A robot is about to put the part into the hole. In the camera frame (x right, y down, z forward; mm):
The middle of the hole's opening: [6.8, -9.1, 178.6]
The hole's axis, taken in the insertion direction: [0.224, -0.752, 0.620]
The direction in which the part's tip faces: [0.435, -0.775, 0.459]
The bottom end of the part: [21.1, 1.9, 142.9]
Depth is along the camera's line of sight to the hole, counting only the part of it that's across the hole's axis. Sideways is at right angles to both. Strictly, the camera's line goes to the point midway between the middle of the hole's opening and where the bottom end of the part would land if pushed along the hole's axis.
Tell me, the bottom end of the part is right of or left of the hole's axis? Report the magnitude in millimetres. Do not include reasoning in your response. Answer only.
Right, 19.2 mm
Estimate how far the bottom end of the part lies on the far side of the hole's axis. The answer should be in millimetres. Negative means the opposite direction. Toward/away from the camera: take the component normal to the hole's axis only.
-22.2
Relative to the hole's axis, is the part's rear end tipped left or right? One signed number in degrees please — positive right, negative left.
-12.3
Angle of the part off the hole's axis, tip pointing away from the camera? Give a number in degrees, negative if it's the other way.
-9.2
